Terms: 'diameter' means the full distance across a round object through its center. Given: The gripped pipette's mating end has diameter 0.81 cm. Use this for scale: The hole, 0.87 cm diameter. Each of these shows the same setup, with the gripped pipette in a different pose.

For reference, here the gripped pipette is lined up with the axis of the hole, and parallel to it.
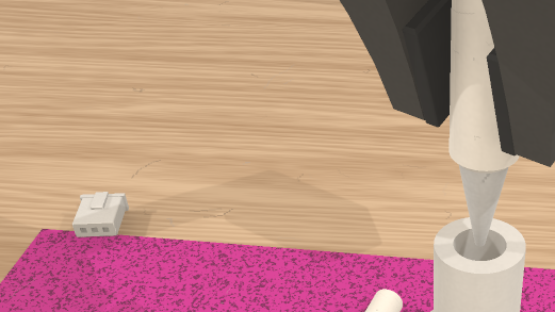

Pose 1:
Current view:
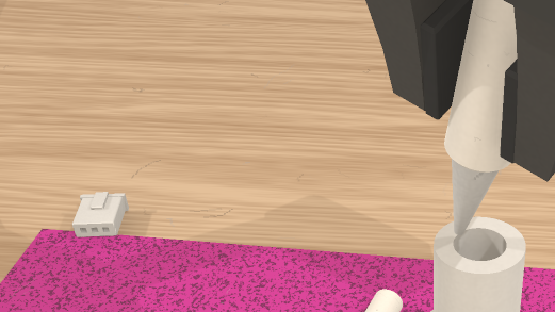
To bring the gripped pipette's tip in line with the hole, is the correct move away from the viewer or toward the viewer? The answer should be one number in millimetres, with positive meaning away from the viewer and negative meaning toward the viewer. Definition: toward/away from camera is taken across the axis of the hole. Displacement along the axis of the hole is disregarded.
-1.5
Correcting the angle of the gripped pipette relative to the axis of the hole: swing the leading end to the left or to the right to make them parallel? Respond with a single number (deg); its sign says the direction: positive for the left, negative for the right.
-9

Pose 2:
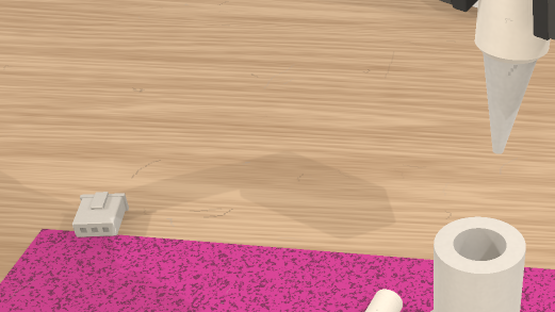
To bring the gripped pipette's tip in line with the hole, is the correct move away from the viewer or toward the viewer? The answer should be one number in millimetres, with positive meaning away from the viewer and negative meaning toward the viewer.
-4.2
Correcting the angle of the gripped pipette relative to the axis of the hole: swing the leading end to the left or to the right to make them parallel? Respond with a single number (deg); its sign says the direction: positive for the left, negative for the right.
-3

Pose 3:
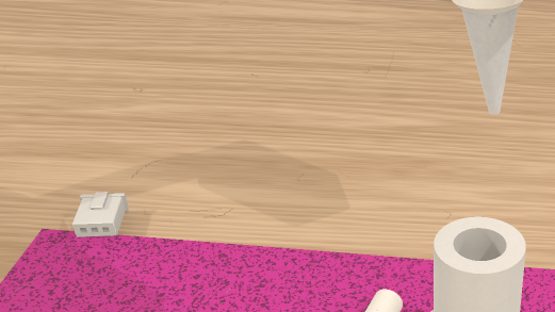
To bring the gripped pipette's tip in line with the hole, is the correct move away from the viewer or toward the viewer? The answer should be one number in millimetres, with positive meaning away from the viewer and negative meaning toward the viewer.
-5.1
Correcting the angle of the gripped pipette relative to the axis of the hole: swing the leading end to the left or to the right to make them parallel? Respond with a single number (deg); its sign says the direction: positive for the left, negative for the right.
+5
